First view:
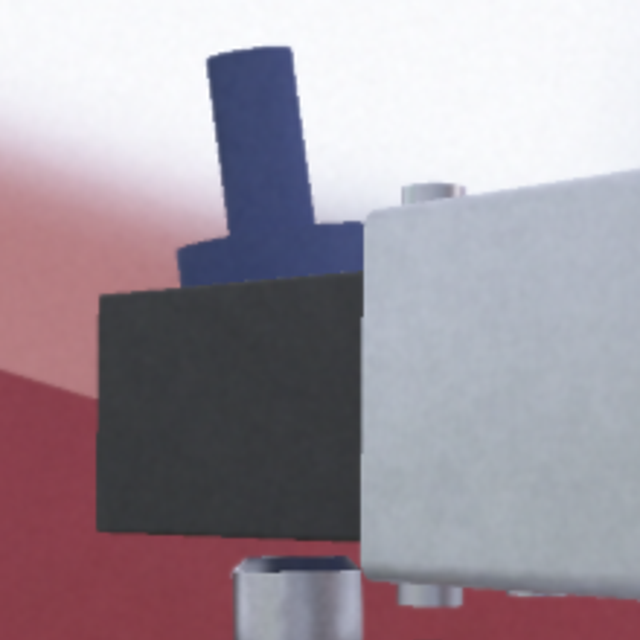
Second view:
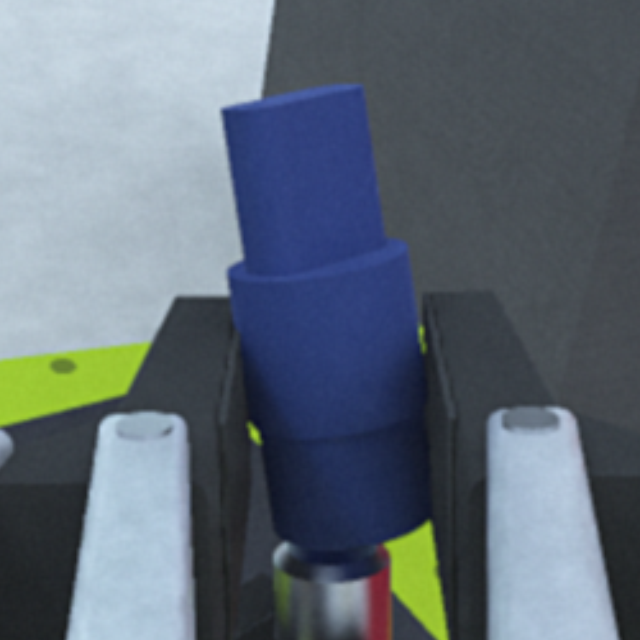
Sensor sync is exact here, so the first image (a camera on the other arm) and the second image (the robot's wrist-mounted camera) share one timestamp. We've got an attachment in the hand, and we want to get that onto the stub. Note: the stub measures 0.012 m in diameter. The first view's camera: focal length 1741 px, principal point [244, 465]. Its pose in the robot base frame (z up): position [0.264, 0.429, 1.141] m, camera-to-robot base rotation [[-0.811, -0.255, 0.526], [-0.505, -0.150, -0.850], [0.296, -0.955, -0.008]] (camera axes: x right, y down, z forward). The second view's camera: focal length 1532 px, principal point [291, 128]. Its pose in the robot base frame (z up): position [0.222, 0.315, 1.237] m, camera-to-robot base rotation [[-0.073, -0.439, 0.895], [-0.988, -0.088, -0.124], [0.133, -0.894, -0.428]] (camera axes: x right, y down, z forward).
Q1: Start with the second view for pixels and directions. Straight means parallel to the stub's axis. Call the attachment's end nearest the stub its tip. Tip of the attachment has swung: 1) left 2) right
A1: 2
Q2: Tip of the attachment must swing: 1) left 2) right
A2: 1
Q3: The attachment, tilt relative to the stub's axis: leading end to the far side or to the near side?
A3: near side
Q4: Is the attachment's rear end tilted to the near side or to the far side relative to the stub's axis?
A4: far side
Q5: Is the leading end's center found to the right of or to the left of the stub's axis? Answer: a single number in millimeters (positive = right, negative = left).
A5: +2.5
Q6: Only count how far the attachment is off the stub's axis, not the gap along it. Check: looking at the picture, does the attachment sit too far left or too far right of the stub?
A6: Too far right
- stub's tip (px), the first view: [296, 556]
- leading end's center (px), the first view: [310, 524]
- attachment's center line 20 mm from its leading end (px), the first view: [282, 312]
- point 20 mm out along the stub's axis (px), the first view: [291, 341]
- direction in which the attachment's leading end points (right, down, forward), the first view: [0.13, 0.99, 0.04]
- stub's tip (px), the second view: [332, 544]
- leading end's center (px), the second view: [355, 517]
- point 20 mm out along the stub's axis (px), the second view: [328, 355]
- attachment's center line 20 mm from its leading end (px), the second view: [327, 326]
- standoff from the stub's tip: 2.9 mm
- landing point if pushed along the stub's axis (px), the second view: [356, 544]
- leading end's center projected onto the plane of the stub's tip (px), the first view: [311, 555]
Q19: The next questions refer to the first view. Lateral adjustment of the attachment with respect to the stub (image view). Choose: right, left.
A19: Left
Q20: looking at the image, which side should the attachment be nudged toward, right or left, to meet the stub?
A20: left
